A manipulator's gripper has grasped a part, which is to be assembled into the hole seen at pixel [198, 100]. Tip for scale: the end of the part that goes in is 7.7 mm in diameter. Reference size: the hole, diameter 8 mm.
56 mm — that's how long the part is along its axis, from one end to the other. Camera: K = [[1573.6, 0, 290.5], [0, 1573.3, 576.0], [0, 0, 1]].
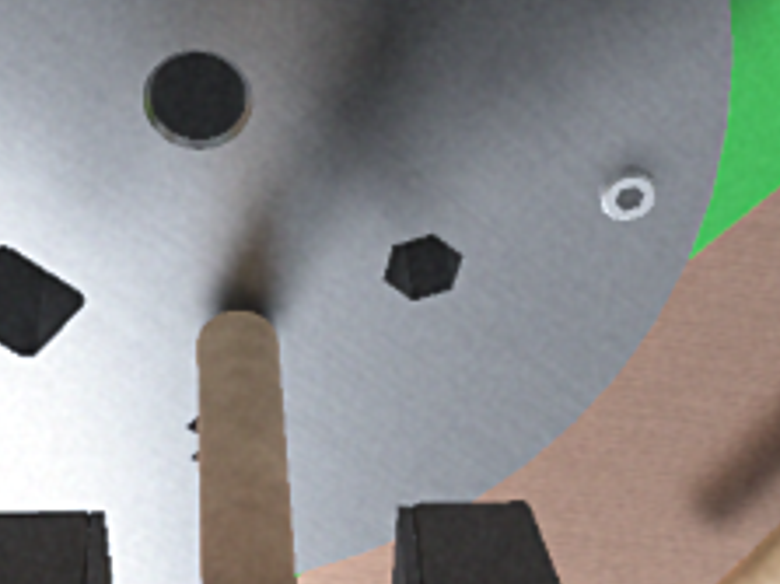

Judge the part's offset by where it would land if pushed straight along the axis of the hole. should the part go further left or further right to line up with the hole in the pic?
further left
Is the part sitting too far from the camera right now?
Yes
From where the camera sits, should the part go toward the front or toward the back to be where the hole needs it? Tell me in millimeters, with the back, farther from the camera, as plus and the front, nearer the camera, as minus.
-23.7 mm
